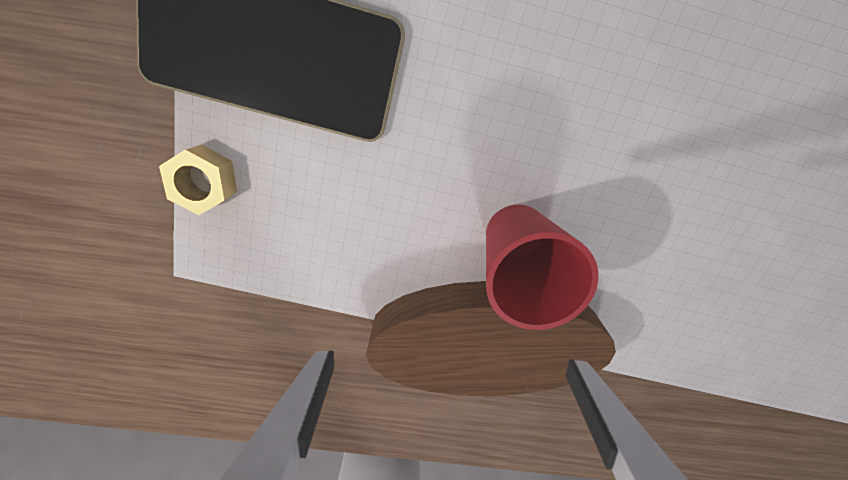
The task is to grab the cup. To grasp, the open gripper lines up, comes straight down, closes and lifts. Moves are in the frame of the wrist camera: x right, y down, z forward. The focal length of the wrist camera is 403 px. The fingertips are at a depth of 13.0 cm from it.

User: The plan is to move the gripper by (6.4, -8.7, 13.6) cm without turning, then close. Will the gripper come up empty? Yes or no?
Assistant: Yes
